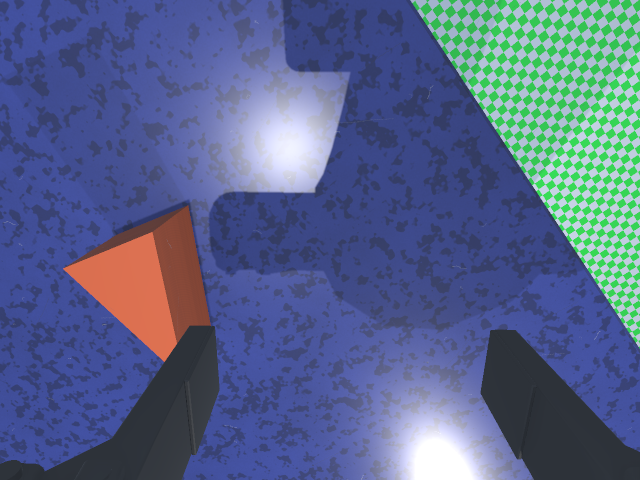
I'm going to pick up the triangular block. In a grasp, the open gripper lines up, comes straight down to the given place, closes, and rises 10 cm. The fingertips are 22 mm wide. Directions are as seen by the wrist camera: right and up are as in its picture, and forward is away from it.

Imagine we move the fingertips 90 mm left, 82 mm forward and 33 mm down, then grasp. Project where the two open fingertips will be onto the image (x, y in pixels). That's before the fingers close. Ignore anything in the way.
[76, 377] and [237, 380]

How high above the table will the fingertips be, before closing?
23 mm

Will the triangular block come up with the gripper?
No.

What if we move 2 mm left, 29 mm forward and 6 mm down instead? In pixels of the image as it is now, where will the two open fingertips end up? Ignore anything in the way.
[232, 351] and [449, 354]

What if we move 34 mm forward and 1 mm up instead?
[239, 330] and [448, 333]

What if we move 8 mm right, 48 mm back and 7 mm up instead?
[198, 393] and [635, 399]

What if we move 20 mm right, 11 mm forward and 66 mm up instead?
[287, 147] and [532, 151]

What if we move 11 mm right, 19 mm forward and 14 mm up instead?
[264, 301] and [496, 304]

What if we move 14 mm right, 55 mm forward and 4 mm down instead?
[281, 331] and [466, 333]

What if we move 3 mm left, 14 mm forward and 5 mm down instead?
[219, 360] and [459, 364]

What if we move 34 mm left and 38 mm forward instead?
[153, 330] and [358, 333]
